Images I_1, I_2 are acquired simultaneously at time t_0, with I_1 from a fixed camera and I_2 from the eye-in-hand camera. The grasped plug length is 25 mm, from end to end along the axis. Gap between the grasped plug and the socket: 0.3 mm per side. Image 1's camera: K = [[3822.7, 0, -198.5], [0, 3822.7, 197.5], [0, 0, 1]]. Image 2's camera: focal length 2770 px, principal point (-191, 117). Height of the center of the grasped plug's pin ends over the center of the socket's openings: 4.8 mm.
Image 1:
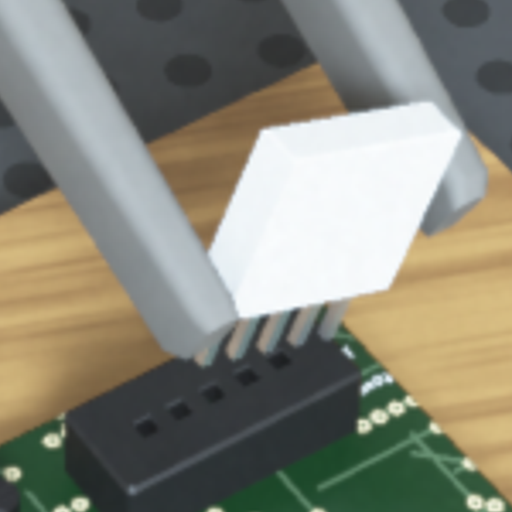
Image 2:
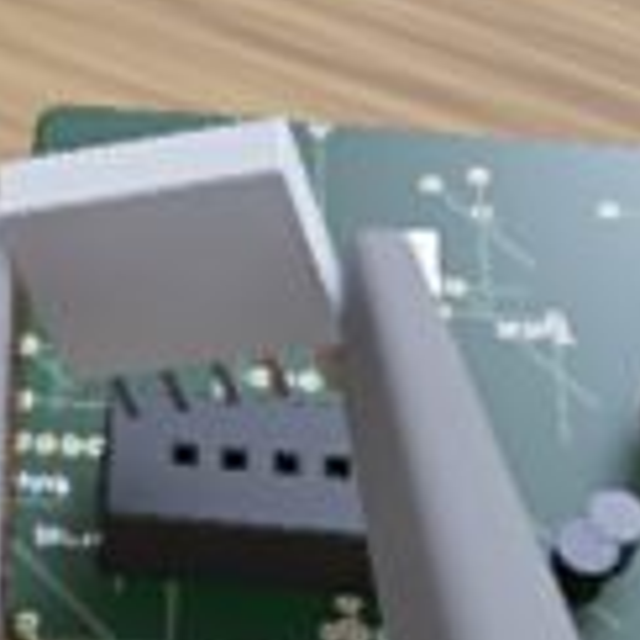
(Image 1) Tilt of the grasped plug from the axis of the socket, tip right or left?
Left

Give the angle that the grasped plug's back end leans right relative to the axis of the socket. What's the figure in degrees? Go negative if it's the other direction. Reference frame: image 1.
17.7

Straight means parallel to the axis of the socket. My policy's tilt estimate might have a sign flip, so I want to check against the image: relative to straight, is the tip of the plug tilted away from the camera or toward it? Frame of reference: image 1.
The tip is tilted toward the camera.

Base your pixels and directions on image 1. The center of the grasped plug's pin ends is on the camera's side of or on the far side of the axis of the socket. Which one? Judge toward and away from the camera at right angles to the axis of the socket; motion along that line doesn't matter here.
Far side

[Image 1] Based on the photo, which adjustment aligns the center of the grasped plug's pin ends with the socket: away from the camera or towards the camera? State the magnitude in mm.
Towards, 1.2 mm

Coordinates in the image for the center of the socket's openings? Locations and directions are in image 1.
(213, 391)

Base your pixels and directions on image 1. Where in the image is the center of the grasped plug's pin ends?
(264, 348)

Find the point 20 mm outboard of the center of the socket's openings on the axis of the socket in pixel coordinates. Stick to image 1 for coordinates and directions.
(218, 238)

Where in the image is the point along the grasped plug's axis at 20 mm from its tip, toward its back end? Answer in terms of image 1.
(345, 171)

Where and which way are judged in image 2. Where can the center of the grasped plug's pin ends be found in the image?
(234, 398)

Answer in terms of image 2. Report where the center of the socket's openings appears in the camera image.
(286, 463)

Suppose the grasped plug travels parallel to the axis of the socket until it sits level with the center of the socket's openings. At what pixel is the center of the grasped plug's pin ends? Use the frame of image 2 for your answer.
(226, 438)

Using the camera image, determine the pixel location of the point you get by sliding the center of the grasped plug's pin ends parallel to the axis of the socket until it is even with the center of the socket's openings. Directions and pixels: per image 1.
(263, 383)

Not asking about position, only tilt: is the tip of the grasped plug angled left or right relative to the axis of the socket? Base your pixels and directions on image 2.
Right
